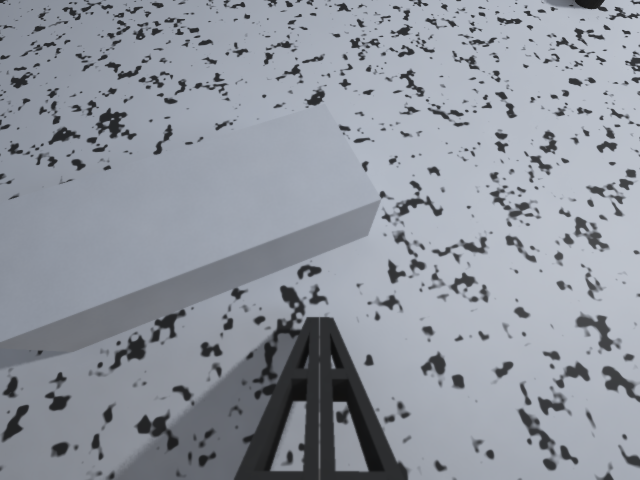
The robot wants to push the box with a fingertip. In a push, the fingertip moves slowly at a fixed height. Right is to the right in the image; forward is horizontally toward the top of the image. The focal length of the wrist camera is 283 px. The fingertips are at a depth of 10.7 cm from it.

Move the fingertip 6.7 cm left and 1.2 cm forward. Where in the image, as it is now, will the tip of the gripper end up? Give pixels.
[151, 294]

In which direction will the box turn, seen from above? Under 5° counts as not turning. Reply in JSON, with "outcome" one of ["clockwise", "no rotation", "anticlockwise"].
{"outcome": "clockwise"}
